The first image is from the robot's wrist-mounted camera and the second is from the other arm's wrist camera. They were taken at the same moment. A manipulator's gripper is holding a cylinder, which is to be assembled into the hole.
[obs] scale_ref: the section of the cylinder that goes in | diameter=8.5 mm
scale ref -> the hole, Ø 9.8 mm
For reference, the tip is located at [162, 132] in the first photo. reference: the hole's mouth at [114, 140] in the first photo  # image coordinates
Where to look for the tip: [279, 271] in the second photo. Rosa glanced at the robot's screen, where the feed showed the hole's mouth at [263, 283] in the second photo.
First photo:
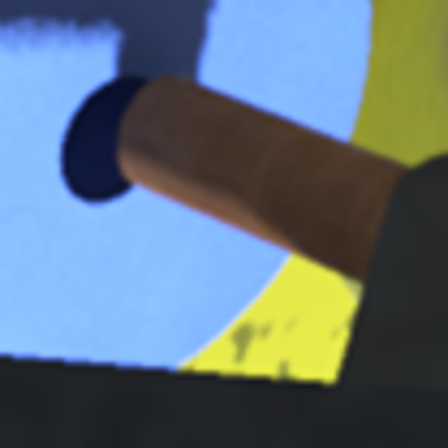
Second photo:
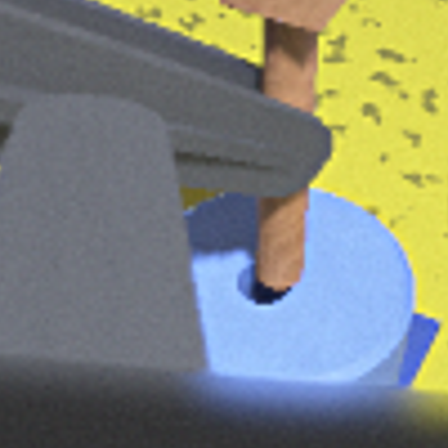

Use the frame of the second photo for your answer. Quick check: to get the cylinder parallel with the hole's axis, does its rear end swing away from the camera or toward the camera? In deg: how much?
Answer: Toward, 4°
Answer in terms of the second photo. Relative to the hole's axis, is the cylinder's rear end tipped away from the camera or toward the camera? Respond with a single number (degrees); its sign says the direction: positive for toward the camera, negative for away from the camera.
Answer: -4
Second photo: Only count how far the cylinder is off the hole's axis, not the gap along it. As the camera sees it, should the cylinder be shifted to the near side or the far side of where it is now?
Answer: the near side
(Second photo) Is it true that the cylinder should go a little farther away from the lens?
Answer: No
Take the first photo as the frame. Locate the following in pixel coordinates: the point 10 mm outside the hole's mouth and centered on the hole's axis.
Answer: [213, 194]
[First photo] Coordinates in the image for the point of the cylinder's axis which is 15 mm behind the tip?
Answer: [320, 197]
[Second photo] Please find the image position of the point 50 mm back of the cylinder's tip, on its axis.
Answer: [290, 37]
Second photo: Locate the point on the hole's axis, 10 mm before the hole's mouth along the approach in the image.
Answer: [265, 245]
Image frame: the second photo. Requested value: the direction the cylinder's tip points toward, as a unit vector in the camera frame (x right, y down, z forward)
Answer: [0.06, 0.67, 0.74]
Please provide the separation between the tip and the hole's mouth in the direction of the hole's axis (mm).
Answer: 1.4 mm
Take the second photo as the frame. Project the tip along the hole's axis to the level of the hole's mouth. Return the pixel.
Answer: [279, 276]
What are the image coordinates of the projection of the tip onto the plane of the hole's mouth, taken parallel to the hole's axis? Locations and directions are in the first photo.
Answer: [148, 125]
